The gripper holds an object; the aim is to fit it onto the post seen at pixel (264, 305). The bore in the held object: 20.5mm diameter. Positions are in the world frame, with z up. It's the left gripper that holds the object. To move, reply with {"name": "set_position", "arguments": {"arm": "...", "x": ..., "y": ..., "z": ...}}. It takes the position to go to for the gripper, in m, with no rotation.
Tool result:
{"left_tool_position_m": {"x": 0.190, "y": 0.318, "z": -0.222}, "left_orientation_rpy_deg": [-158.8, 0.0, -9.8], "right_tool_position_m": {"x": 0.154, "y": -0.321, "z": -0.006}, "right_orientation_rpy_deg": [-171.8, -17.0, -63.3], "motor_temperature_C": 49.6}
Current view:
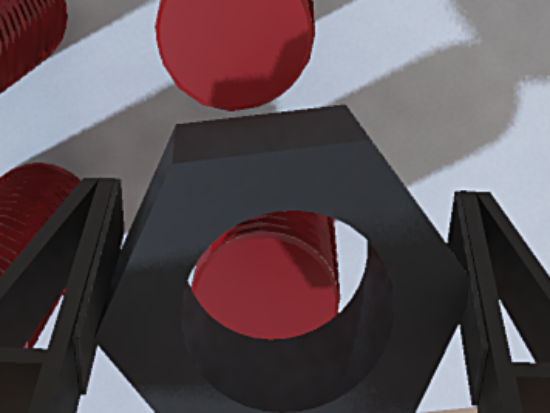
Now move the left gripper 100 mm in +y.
{"name": "set_position", "arguments": {"arm": "left", "x": 0.190, "y": 0.418, "z": -0.222}}
